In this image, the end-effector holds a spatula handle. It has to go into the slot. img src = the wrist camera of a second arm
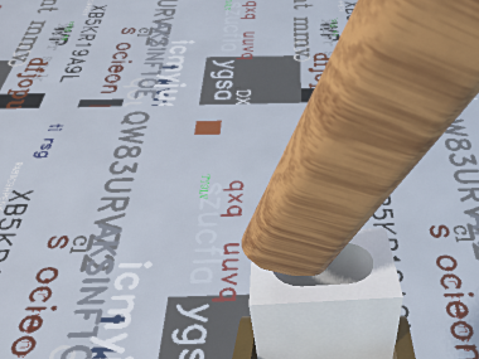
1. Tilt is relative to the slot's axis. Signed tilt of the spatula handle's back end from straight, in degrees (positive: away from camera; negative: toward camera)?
-18.6°
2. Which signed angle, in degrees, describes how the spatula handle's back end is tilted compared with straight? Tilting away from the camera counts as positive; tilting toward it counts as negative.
-18.6°
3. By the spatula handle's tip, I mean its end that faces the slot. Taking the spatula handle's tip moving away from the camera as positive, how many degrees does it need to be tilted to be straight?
-18.6°
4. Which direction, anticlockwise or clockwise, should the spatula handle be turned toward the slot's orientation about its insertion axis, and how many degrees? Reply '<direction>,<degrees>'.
anticlockwise,2.8
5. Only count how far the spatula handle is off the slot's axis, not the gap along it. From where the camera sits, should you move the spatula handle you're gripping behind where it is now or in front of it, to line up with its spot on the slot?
Behind
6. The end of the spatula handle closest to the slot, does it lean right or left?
It leans left.
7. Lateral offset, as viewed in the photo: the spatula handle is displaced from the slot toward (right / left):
Left
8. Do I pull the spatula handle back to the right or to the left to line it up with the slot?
right
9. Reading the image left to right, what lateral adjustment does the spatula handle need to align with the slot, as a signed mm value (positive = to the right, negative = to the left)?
+8 mm
